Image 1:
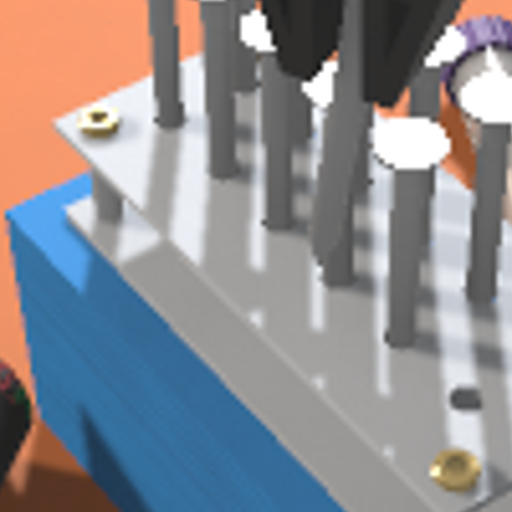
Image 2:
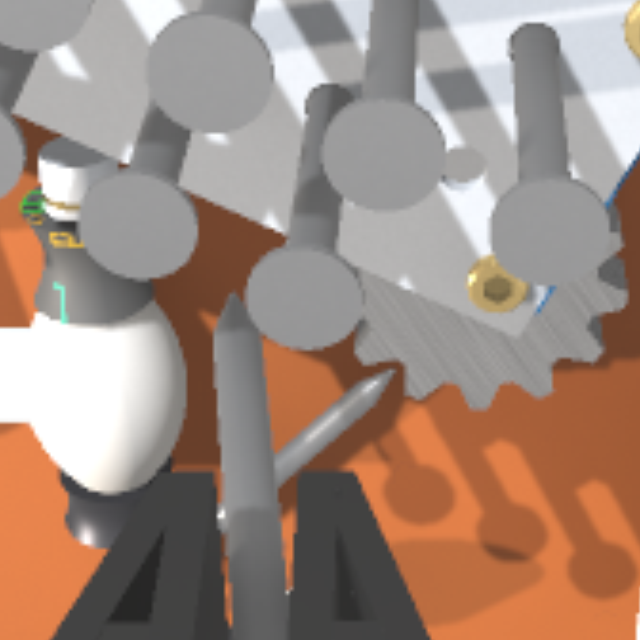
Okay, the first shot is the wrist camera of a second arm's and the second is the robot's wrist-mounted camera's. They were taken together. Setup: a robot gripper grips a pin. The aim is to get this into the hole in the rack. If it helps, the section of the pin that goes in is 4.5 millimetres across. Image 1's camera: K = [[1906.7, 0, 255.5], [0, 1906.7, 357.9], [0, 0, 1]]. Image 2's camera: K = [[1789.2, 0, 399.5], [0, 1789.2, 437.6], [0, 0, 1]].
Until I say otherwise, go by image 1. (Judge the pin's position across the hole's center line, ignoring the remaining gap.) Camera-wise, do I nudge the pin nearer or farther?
nearer
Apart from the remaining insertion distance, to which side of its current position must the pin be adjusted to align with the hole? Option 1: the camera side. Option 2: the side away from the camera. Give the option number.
1
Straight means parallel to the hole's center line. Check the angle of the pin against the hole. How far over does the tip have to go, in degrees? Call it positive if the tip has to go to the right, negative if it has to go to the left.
+7°
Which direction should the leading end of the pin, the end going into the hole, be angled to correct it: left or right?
right
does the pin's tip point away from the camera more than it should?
yes
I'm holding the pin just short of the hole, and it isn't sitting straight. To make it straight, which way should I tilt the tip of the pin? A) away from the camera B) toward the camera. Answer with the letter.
B
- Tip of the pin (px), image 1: [318, 265]
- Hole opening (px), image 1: [467, 399]
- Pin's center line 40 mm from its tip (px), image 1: [355, 56]
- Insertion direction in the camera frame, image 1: [0.02, 0.67, 0.74]
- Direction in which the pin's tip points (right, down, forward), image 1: [-0.08, 0.58, 0.81]
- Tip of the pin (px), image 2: [233, 294]
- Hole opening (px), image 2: [462, 169]
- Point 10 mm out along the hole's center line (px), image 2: [462, 216]
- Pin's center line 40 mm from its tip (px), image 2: [258, 584]
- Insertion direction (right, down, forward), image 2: [0.03, -0.59, 0.81]
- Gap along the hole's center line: 19.9 mm
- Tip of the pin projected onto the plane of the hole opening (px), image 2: [252, 195]
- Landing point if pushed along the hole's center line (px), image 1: [318, 363]
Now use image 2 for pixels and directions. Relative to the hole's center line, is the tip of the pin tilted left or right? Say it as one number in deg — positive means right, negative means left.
-9
